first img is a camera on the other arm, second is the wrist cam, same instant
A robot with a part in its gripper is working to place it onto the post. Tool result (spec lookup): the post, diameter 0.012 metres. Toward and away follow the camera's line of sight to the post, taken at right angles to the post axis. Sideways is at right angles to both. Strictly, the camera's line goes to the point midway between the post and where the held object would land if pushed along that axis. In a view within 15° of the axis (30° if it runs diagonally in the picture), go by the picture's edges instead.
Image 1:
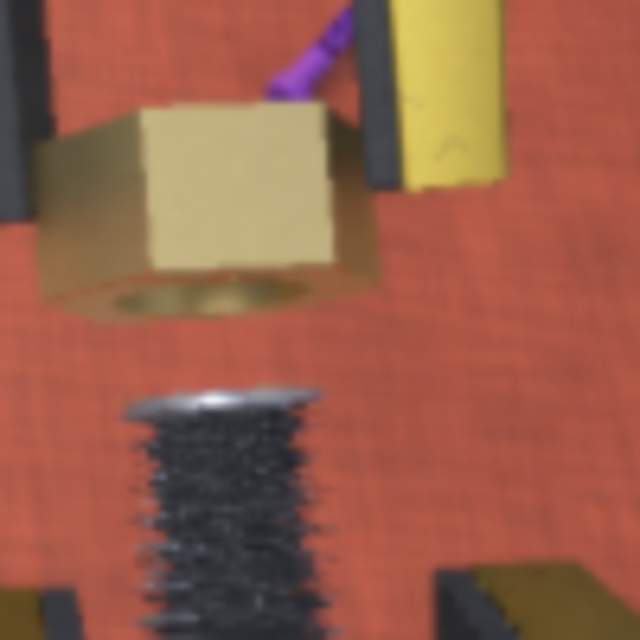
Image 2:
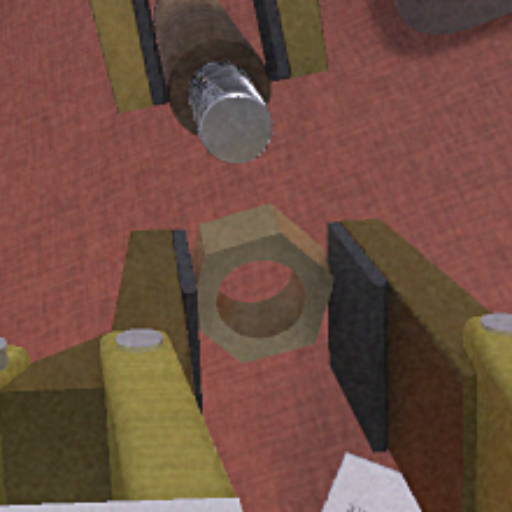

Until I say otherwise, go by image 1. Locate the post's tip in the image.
(220, 393)

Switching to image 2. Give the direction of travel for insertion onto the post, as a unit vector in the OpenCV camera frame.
[0.03, -0.26, 0.96]

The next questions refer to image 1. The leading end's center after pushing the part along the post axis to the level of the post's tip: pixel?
(219, 399)

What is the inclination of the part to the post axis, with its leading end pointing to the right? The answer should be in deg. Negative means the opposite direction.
0

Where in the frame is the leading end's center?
(211, 297)

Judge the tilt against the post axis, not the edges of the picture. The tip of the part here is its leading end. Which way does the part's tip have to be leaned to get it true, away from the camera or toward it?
Away

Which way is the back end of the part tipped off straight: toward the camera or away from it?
The back end is tipped away from the camera.

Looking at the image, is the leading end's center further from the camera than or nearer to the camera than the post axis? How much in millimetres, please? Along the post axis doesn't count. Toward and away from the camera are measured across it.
Further, 20.3 mm

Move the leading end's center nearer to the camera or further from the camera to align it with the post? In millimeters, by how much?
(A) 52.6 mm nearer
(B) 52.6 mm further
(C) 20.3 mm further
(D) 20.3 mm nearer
D

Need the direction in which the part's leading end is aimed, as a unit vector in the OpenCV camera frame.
[0.06, 0.99, -0.13]

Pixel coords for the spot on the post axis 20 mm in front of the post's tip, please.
(192, 37)

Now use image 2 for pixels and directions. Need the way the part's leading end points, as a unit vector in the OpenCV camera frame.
[0.02, -0.35, 0.94]

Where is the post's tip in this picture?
(236, 129)

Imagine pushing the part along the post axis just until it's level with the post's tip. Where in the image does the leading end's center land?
(246, 250)

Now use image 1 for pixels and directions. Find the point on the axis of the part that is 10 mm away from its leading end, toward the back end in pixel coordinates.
(200, 143)

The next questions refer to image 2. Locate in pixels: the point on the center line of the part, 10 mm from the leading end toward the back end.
(260, 299)

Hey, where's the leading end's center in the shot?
(251, 266)

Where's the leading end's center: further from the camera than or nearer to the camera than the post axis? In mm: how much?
Further, 19.7 mm

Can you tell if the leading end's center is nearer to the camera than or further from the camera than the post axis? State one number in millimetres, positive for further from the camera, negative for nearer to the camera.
19.7
